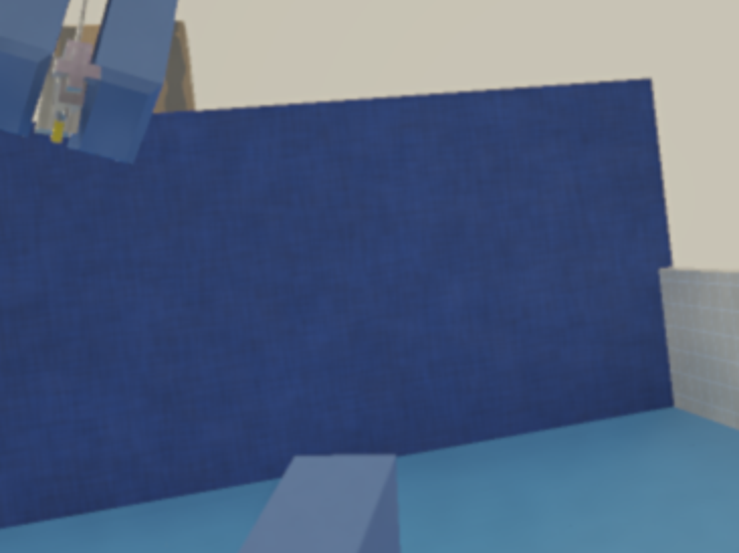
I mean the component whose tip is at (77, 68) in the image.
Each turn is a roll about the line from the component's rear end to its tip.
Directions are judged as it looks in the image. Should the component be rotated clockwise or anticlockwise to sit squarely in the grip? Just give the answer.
Clockwise
